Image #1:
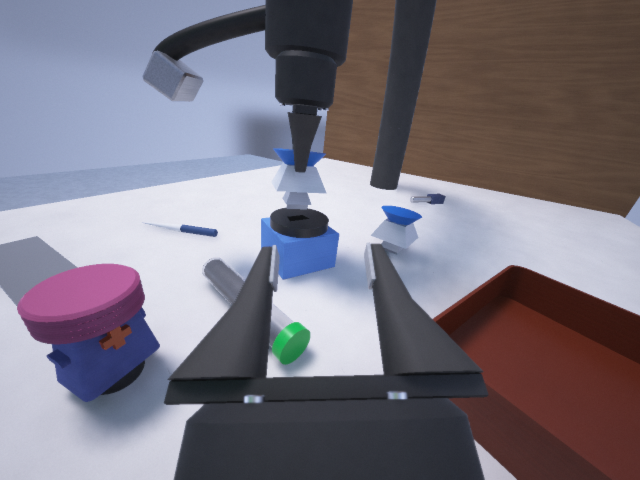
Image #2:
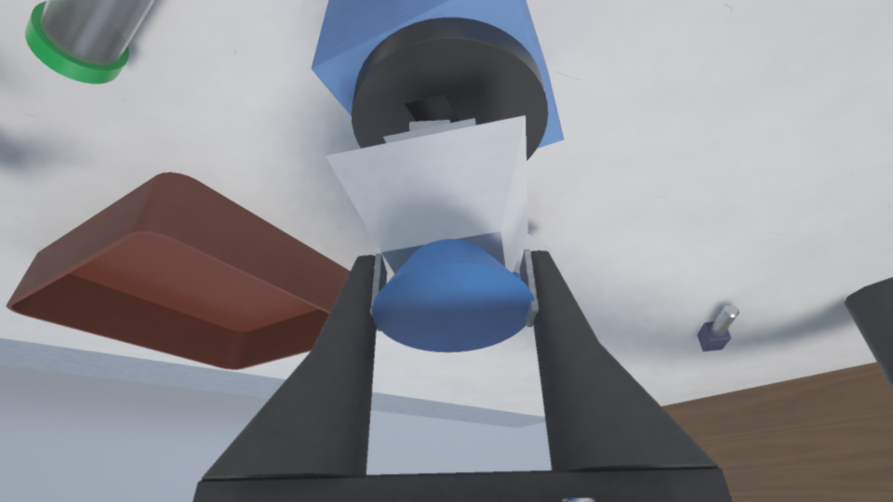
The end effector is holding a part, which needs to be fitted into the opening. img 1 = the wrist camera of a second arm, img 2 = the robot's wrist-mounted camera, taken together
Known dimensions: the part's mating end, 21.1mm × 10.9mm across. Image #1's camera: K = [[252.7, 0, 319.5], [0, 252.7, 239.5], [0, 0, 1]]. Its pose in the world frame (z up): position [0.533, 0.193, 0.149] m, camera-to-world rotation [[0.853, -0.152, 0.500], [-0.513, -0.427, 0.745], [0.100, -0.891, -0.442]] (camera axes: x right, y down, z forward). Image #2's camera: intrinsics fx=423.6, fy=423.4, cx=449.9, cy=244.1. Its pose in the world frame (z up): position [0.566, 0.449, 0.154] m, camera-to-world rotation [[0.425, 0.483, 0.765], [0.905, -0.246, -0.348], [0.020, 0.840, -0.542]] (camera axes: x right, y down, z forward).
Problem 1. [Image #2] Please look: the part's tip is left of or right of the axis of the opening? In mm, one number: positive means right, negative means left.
-1.0

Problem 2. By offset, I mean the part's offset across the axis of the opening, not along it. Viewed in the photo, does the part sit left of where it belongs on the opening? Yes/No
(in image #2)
Yes

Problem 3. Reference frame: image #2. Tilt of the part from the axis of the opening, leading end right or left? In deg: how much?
4.6° left

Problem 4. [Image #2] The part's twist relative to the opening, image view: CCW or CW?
CW

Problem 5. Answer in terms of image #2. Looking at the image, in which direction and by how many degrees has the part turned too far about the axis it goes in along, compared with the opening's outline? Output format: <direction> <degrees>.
clockwise 15.5

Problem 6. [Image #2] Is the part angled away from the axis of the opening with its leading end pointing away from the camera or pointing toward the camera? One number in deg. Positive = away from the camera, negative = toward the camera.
-0.6

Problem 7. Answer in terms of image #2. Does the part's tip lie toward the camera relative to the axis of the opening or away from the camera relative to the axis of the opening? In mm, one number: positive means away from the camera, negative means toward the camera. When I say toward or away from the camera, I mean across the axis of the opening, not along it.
-2.1

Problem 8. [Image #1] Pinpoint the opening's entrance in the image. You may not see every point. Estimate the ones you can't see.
[297, 217]

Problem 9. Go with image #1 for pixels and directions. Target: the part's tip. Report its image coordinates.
[296, 207]

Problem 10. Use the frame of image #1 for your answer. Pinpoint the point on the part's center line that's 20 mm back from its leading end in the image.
[297, 187]

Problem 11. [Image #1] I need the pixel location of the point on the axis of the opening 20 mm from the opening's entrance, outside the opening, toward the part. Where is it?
[298, 199]

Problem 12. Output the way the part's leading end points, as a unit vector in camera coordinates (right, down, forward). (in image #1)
[-0.10, 0.92, 0.37]

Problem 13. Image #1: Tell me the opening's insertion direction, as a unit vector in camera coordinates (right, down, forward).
[-0.10, 0.89, 0.44]

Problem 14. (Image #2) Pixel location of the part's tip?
[436, 144]

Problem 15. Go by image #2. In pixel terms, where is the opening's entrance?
[439, 123]

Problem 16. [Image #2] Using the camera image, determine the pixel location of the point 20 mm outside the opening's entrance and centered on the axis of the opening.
[439, 171]

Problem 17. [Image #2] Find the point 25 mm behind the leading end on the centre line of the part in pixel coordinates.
[444, 213]

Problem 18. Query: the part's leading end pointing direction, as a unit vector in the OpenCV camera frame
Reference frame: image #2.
[-0.10, -0.84, 0.53]

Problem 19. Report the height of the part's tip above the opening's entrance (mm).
11.3

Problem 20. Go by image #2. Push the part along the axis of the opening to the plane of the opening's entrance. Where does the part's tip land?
[436, 118]

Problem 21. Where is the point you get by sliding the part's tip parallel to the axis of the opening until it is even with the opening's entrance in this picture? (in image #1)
[295, 218]
